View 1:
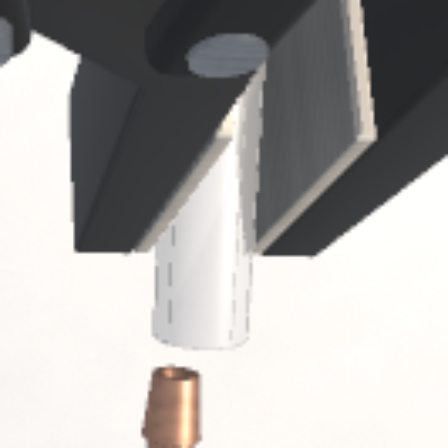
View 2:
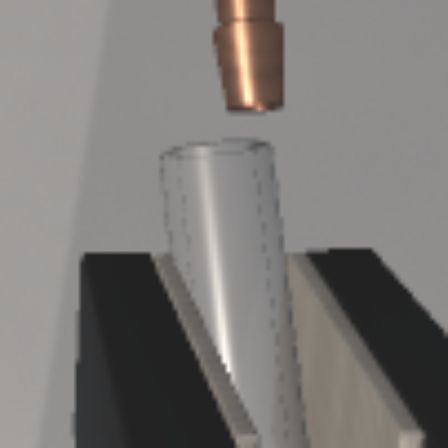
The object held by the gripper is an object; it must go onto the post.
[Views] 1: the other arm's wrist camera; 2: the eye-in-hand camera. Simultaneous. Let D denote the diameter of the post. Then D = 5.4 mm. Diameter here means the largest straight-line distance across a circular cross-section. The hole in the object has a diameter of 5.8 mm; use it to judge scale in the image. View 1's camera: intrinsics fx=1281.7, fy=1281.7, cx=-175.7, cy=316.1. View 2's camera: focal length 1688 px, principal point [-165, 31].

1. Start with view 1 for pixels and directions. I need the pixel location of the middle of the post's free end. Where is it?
[176, 373]
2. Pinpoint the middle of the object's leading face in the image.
[199, 338]
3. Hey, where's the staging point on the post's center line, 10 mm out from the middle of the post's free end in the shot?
[184, 267]
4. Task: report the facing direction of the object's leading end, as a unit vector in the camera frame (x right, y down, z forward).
[0.03, 0.97, 0.26]
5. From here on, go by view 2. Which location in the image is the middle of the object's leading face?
[214, 148]
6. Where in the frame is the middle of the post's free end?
[255, 108]
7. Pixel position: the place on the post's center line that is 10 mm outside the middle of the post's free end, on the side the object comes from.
[268, 240]
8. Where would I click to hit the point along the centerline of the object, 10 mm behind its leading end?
[229, 279]
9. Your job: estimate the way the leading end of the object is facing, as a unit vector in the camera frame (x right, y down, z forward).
[-0.06, -0.97, 0.22]
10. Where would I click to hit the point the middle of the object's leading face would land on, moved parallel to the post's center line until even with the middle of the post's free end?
[212, 115]
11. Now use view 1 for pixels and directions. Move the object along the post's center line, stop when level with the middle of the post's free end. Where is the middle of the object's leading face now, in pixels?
[197, 364]
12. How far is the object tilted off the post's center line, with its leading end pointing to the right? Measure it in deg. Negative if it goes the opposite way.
2
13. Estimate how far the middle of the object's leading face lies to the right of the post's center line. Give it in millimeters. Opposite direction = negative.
1.9
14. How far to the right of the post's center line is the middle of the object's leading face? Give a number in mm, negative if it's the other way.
1.9
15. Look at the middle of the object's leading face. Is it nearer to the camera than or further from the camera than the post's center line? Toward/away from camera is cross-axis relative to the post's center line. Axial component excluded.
further
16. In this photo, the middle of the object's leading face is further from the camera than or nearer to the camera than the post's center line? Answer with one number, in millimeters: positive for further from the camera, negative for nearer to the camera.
3.3
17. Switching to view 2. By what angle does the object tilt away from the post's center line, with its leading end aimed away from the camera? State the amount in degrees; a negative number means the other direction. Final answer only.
-1
